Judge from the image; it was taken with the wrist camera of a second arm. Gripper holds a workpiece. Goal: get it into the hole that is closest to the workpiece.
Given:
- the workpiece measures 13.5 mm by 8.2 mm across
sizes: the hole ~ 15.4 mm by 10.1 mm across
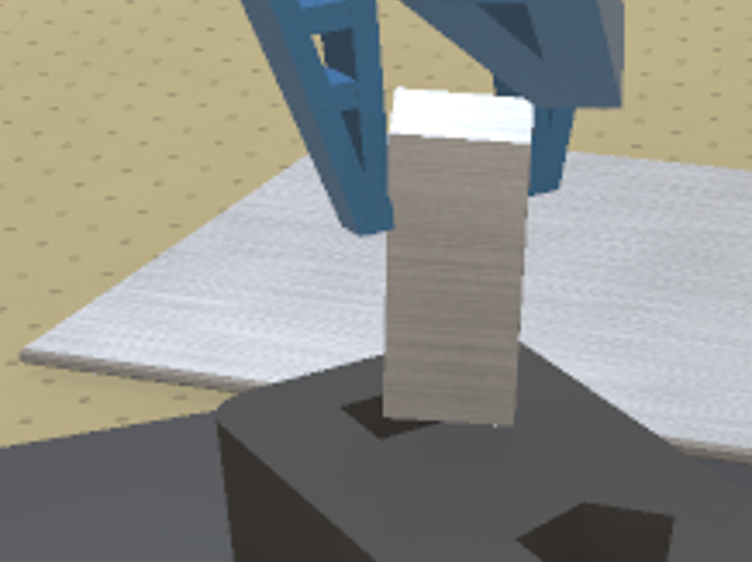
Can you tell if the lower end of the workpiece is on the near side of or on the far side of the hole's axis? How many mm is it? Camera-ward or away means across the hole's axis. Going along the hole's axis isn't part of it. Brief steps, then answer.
Bottom at (450, 397), hole at (423, 405)
Gap along the axis ≈ 4.9 mm
Pushed straight in, it lands at (454, 439)
Its miss has a component of 37.2 px to the near side
Scale that way ≈ 3.96 px/mm
Offset = 37.2 / 3.96 = 9.4 mm
Answer: near side, 9.4 mm

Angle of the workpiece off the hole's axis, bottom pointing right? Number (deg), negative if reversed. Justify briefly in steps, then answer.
Bottom at (450, 397)
30 mm back along its center line: (461, 155)
If it were straight, that would be at (428, 125)
The difference has a component of 29.4 px right
At about 10.18 px/mm, that's 29.4 / 10.18 = 2.9 mm
Its back end leans asin(2.9 / 30) = 6° that way, so its bottom points left
Answer: -6

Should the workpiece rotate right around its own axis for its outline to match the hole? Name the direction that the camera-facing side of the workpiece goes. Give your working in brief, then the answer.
Across its bottom, its midline runs from (385, 393) to (515, 402)
Matched to the hole, that would run from (392, 414) to (507, 381)
So it's rolled about 31° left
Answer: yes

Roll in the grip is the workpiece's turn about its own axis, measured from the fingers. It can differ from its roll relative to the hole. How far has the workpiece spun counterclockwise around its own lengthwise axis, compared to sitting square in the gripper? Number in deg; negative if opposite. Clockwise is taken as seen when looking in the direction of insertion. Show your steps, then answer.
Across its bottom, its midline runs from (385, 393) to (515, 402)
Square in the fingers, that would run from (392, 414) to (507, 381)
So it's rolled about 31° clockwise
Answer: -31

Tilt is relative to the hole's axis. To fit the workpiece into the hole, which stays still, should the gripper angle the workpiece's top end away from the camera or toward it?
Angle the top end 13 degrees away from the camera.

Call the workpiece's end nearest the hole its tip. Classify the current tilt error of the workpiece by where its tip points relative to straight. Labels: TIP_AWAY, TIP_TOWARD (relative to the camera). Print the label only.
TIP_AWAY

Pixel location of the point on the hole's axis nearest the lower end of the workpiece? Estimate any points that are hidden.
(419, 363)
